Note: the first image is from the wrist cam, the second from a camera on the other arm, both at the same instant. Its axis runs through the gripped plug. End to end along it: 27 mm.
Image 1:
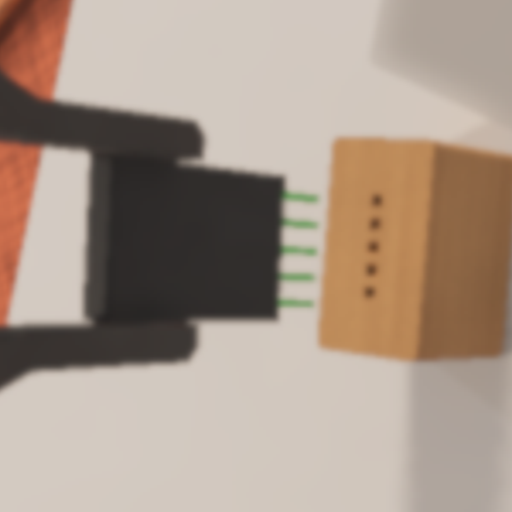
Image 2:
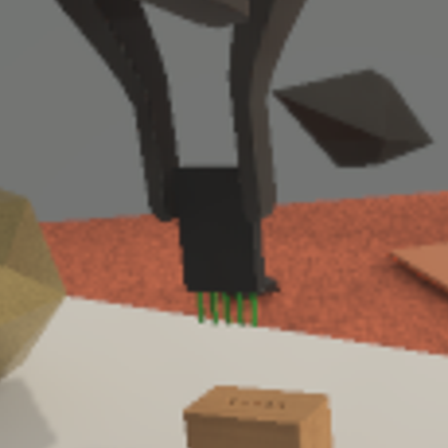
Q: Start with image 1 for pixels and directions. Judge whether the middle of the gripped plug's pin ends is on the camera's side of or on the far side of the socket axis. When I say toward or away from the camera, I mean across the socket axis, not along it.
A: Camera's side
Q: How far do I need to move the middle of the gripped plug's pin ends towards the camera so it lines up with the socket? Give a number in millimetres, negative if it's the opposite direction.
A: -5.5
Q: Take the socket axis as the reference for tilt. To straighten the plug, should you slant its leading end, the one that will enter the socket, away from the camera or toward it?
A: away
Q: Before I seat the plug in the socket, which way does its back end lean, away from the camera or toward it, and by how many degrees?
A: Away from the camera, by 3 degrees.
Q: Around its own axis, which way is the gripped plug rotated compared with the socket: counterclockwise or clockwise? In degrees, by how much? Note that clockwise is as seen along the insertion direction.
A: Counterclockwise, 2°
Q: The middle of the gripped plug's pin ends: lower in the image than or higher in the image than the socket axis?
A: Lower
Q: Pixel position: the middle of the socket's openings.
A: (373, 247)
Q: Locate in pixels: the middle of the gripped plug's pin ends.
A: (314, 251)
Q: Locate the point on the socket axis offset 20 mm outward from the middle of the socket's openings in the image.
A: (250, 239)
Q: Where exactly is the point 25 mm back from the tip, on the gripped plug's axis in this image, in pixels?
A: (111, 238)
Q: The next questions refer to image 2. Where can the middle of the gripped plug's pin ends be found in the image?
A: (228, 324)
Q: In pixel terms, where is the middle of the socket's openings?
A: (256, 403)
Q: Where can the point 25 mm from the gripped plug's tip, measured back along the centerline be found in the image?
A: (215, 176)
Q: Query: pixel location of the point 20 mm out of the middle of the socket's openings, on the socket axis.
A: (244, 298)
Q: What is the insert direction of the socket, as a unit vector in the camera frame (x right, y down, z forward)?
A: [0.06, 0.91, 0.41]
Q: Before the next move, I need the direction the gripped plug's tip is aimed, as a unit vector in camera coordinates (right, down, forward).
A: [0.04, 0.93, 0.37]
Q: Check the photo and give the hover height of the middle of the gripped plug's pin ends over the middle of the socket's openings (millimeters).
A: 16.8 mm
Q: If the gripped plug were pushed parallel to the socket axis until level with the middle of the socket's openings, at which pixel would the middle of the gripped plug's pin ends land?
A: (238, 414)
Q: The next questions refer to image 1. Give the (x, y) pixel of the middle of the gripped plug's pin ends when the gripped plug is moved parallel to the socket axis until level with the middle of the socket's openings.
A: (413, 257)
